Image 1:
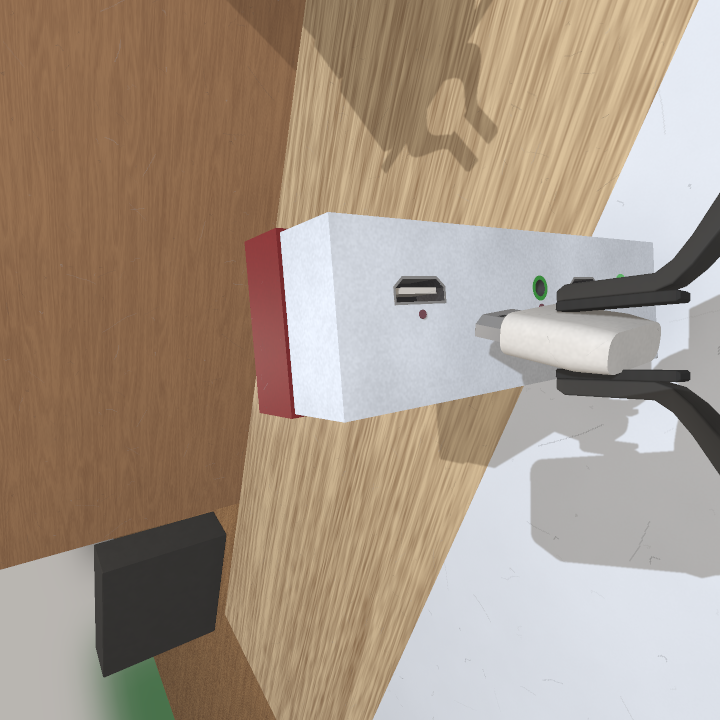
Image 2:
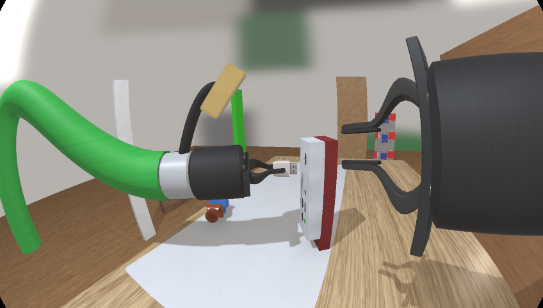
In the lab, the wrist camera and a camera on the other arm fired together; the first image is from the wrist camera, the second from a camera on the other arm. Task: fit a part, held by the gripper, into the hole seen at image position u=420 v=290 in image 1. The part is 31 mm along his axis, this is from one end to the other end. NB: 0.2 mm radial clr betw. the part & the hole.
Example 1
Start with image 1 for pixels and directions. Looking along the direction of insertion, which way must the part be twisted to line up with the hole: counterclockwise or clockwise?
clockwise

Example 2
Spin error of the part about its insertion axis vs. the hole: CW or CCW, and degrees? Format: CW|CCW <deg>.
CCW 5

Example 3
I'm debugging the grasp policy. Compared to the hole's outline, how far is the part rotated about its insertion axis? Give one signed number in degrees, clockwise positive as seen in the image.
-5°

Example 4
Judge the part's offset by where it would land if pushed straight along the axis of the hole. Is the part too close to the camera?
No.

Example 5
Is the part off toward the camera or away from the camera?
away from the camera

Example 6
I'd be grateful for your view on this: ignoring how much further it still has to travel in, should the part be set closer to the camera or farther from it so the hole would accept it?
closer

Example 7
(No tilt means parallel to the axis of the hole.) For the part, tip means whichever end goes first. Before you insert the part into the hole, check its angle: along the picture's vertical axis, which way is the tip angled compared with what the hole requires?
Up

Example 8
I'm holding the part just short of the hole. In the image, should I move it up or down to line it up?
up

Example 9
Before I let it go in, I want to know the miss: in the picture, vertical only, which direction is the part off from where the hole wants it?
Down

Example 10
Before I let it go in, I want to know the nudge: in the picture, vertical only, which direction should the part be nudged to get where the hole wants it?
Up

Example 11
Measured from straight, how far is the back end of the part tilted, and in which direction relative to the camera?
2°, toward the camera

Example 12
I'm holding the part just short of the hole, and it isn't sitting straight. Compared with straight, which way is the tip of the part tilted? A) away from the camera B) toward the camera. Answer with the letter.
A
